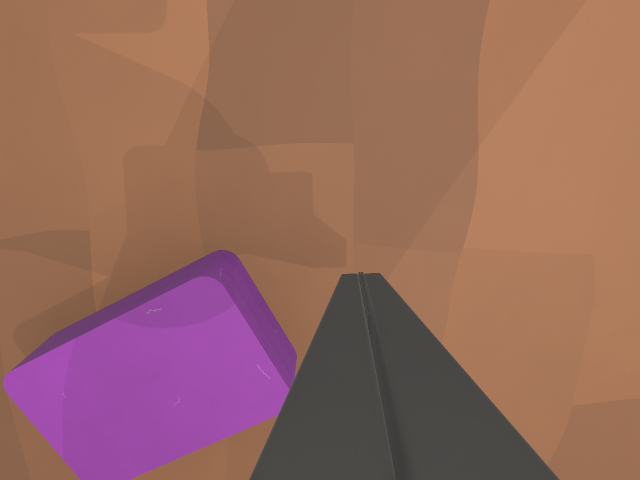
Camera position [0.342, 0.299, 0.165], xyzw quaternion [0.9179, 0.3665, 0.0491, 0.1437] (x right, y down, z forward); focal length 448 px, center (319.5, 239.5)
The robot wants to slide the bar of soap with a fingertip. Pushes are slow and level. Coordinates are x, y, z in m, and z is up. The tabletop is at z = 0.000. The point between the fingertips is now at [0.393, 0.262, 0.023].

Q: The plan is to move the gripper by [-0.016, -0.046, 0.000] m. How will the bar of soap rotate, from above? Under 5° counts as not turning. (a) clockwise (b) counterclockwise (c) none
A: c

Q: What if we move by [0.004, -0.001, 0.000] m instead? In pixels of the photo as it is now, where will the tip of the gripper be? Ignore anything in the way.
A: [366, 296]

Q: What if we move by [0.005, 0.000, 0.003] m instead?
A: [372, 300]

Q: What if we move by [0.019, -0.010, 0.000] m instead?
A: [379, 339]
